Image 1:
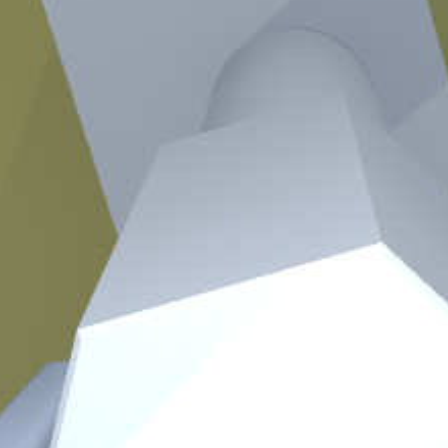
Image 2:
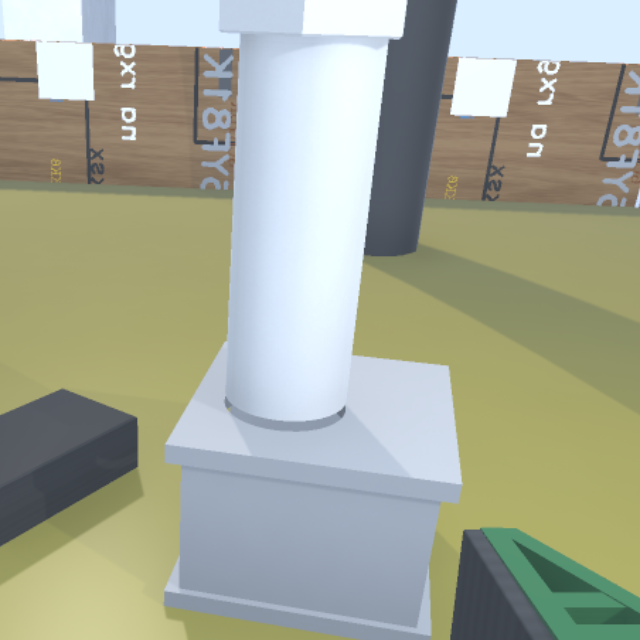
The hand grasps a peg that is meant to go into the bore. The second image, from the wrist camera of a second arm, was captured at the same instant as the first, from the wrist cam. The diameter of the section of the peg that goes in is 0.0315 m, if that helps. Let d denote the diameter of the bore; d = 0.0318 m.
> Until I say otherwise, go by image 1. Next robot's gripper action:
It's lined up and straight, so push it straight in.
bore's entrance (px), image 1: (293, 108)
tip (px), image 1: (293, 111)
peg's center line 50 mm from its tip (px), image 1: (295, 185)
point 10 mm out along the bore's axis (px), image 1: (293, 119)
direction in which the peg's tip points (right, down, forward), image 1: [-0.02, -0.12, 0.99]
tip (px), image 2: (285, 394)
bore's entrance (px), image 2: (284, 403)
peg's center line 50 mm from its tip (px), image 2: (300, 198)
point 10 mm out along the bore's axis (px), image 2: (287, 368)
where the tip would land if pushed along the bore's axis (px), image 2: (284, 403)
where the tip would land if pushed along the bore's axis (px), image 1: (293, 108)
